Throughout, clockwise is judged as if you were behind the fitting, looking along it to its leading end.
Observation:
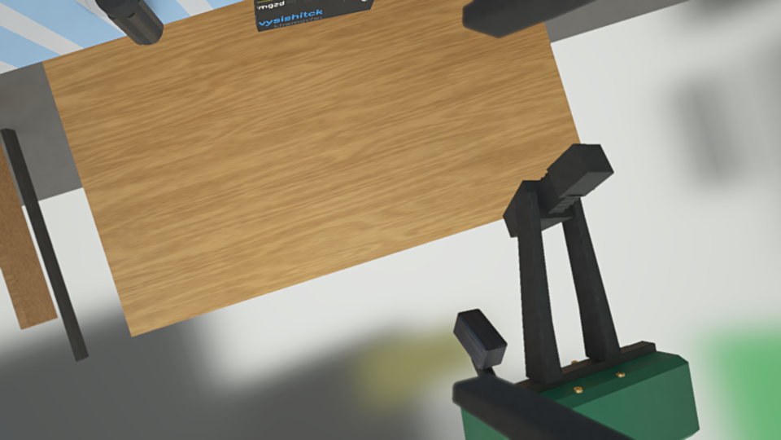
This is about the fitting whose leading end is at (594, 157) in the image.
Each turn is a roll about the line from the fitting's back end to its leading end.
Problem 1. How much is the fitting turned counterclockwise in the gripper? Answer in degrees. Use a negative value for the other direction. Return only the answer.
5
